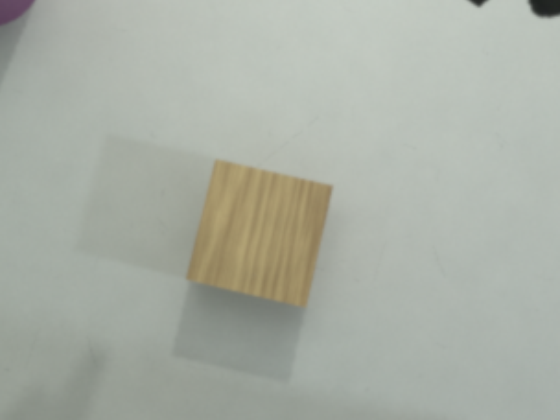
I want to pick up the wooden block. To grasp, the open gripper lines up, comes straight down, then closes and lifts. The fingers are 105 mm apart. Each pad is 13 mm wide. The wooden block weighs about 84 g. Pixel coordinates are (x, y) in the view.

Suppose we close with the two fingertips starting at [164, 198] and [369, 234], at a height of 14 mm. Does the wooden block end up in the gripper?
Yes.
